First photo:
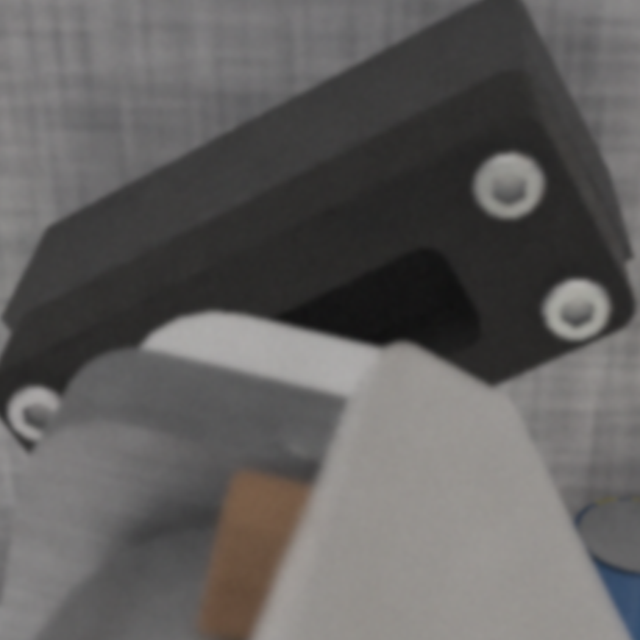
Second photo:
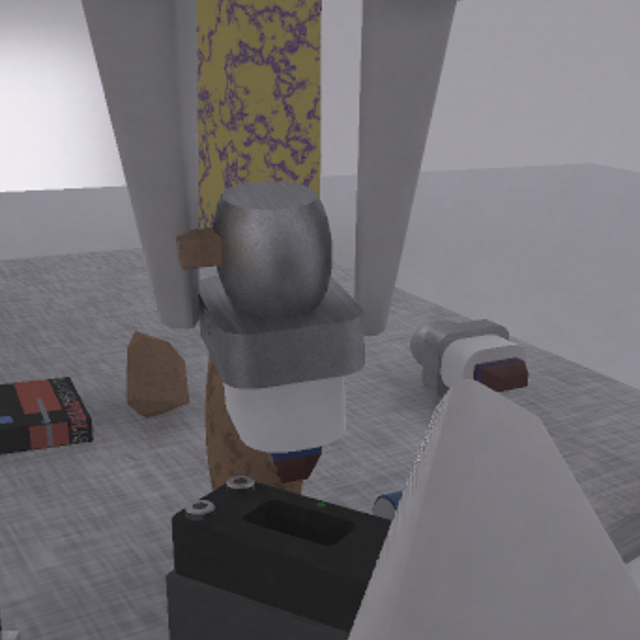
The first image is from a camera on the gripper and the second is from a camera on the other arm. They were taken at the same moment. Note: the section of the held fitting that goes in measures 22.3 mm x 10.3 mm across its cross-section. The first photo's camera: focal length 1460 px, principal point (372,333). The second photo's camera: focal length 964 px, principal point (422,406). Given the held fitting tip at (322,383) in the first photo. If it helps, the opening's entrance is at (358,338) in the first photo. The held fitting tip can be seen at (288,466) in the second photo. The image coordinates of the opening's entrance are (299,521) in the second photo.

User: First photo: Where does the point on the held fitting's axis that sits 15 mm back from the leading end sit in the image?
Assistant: (304,464)

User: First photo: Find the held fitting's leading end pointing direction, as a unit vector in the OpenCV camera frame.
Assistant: [0.07, -0.42, 0.91]

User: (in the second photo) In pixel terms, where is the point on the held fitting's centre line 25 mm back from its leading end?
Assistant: (280,360)

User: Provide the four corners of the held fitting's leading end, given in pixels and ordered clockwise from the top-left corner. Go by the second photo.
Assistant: (266,455), (294,450), (310,478), (281,483)

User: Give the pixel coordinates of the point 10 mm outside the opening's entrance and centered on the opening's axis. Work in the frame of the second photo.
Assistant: (299,482)

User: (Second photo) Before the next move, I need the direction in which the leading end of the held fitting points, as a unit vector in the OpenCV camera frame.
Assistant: [0.00, 0.90, 0.44]

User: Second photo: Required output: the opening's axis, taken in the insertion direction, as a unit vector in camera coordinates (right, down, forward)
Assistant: [-0.04, 0.93, 0.36]

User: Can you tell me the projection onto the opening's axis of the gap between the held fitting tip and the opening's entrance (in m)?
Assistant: 0.016 m

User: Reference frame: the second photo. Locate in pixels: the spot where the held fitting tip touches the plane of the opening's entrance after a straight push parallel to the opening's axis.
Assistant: (288,531)

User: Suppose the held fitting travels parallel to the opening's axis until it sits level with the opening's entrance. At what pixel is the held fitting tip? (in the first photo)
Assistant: (331,301)

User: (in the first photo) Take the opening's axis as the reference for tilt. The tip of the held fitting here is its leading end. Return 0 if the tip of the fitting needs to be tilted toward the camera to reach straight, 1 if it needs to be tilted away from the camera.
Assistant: 0

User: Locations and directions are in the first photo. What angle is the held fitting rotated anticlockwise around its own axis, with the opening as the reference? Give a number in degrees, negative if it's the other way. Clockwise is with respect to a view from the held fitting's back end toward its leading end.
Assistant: -42.0

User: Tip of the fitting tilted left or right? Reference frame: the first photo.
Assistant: Right

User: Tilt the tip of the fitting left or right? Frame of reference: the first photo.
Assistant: Left

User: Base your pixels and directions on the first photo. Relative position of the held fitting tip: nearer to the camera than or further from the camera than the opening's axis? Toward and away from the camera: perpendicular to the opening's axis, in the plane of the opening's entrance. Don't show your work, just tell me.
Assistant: nearer

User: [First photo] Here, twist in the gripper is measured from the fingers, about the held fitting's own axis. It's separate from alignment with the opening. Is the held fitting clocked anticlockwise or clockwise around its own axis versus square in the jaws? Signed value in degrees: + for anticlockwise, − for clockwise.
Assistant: +18.9
